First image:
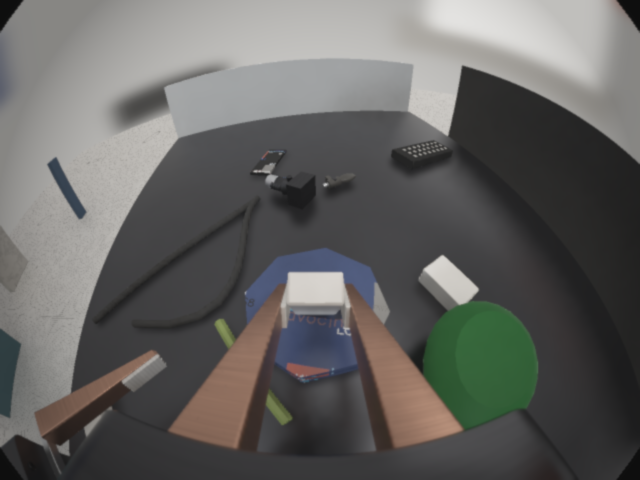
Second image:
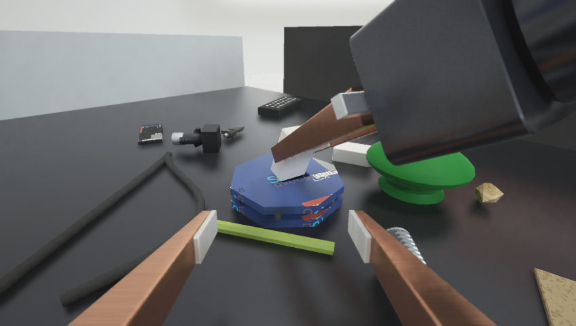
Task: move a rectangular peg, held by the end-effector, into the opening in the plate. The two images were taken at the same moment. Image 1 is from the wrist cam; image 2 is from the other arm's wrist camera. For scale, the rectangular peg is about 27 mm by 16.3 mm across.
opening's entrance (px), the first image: (321, 305)
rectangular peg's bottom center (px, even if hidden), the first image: (315, 302)
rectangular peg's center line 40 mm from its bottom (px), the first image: (315, 290)
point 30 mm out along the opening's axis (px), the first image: (321, 280)
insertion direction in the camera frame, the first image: [0.02, 0.69, 0.73]
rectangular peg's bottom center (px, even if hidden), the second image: (287, 172)
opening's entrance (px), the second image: (291, 174)
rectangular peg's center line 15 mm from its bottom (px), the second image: (291, 159)
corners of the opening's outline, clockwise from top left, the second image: (274, 173), (300, 167), (309, 175), (281, 181)
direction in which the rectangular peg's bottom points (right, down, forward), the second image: [-0.25, 0.73, 0.64]
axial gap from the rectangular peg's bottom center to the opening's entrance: 3.0 mm
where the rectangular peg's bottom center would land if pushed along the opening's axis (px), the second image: (287, 175)
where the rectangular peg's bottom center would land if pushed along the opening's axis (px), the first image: (315, 304)
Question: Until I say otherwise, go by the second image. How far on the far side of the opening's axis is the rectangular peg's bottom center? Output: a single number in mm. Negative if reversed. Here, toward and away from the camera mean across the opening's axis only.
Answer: -1.8
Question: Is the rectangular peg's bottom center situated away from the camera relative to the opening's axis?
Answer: no
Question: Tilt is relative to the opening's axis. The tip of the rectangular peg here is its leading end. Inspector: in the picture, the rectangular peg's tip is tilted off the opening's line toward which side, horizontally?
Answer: Left
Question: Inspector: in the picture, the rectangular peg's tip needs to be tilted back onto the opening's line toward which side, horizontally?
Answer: Right
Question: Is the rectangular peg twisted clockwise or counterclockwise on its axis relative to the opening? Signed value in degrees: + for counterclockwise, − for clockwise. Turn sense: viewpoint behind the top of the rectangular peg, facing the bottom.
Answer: 10
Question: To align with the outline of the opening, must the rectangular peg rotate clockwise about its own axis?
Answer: yes
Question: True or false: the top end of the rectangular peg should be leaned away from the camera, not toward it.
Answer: True
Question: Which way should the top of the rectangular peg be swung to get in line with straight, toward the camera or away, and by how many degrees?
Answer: Away from the camera, 15°
